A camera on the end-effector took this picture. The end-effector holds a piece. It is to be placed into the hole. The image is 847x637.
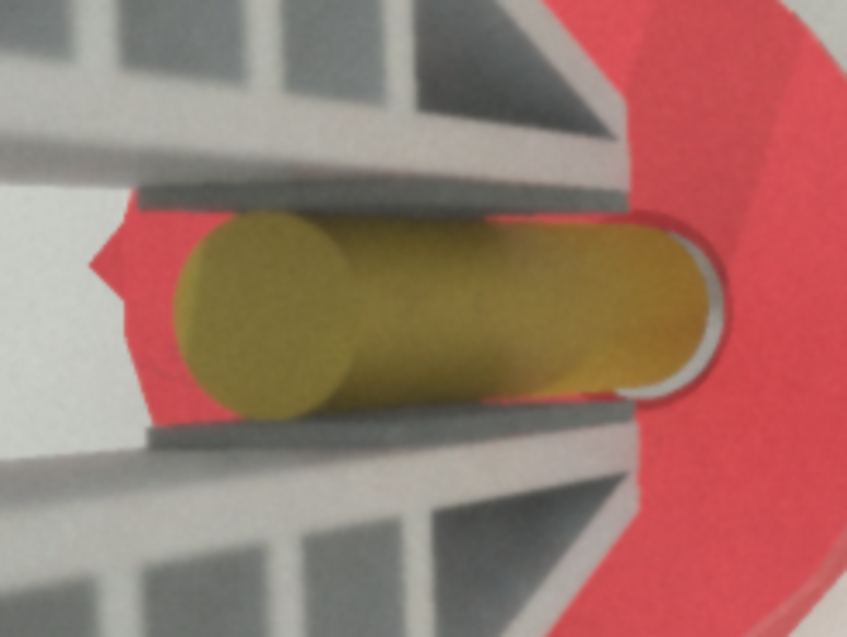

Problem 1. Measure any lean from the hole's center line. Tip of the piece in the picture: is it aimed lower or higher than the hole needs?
higher
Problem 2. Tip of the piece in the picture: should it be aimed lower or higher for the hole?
lower
